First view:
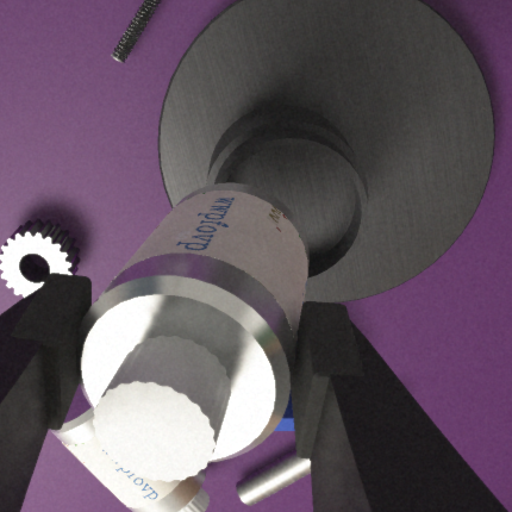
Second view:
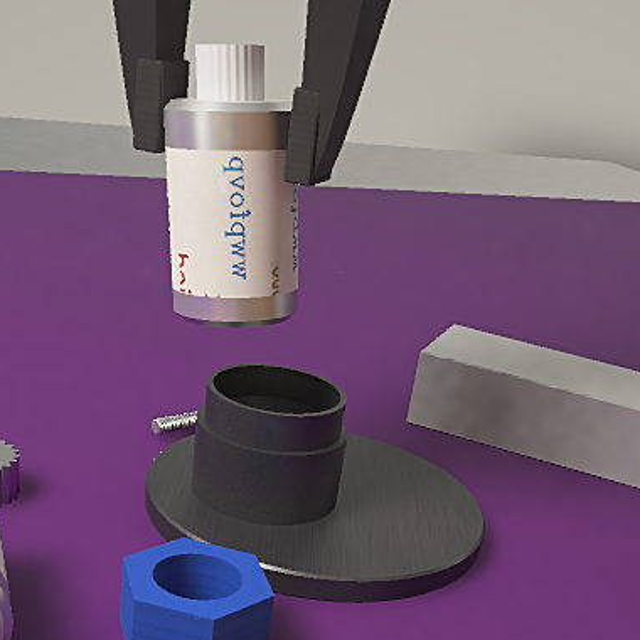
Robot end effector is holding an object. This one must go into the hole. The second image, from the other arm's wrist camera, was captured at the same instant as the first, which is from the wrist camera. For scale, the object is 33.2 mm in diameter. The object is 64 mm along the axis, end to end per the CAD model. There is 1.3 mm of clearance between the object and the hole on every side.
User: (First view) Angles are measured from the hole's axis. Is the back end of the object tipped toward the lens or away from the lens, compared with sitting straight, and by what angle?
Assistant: Toward the lens, 3.3°
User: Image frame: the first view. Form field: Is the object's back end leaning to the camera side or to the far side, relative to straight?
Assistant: The back end leans 3.3° to the camera side.
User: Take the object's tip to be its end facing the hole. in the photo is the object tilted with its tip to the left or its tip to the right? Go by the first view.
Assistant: right
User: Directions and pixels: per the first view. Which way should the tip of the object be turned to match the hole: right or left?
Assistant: Left
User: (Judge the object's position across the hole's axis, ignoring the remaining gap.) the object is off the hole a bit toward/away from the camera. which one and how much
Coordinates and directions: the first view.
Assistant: away, 0.8 mm
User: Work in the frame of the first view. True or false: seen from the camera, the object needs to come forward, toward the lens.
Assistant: True
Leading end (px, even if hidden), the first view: (234, 253)
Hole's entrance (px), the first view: (289, 215)
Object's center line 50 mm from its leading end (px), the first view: (178, 376)
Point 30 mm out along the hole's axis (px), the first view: (299, 269)
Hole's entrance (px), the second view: (277, 388)
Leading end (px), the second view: (236, 315)
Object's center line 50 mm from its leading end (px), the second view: (231, 110)
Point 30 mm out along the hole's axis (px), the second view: (291, 280)
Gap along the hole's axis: 18.2 mm
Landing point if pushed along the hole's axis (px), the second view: (229, 380)
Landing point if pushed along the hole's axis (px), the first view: (235, 223)
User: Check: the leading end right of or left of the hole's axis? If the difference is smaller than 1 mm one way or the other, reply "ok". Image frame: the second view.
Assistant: Left
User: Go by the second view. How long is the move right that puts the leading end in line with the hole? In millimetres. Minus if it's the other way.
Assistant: 13.4
